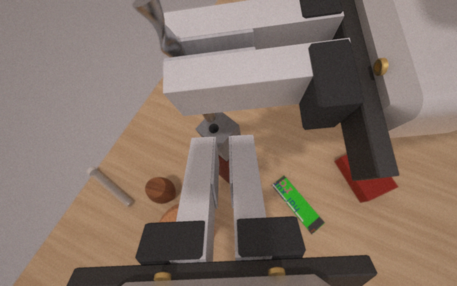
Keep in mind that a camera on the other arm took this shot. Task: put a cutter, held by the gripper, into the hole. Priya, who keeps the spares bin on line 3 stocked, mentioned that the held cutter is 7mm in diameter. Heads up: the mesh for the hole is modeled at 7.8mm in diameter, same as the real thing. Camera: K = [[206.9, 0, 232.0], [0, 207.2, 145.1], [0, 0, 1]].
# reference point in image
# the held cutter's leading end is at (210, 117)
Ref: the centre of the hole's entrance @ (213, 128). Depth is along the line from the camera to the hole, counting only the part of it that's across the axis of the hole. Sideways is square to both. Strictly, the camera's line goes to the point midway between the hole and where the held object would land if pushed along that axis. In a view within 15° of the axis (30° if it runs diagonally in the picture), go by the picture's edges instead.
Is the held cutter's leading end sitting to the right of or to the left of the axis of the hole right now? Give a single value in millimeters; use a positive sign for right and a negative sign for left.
1.4

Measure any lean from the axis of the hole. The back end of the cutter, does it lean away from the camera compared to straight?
No

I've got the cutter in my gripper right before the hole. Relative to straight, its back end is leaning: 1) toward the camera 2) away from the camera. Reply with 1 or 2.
1
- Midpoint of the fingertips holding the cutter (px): (174, 68)
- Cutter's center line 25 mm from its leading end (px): (201, 101)
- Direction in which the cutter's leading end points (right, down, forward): [0.10, 0.23, 0.97]
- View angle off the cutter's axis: 24°
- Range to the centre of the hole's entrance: 15.6 cm
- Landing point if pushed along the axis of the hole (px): (215, 128)
